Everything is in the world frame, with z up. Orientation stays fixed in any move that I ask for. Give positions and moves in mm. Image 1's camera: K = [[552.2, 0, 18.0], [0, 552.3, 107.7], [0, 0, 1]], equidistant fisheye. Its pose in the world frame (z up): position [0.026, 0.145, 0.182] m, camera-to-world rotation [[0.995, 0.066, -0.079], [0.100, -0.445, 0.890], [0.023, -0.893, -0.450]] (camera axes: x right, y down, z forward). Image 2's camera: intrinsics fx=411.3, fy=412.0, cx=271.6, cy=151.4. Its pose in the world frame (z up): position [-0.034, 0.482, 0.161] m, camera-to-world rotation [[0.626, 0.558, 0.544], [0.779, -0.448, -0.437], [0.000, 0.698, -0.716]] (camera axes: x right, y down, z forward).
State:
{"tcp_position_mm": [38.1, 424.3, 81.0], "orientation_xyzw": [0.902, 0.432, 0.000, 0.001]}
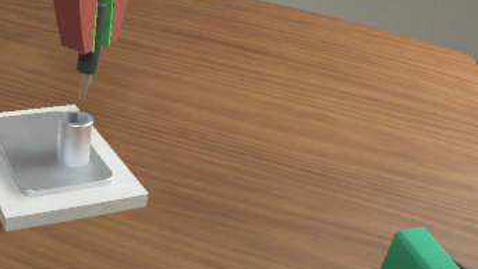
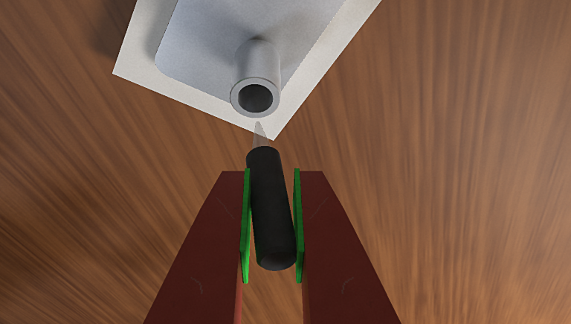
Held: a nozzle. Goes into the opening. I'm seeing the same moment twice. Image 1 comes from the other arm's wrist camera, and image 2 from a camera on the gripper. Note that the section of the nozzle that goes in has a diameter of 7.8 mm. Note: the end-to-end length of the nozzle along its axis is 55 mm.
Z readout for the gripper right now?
81.0
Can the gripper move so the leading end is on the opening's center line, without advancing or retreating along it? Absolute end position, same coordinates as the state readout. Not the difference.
[35.7, 424.7, 81.0]
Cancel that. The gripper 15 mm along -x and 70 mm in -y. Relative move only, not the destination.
[-15.0, -70.0, 0.0]
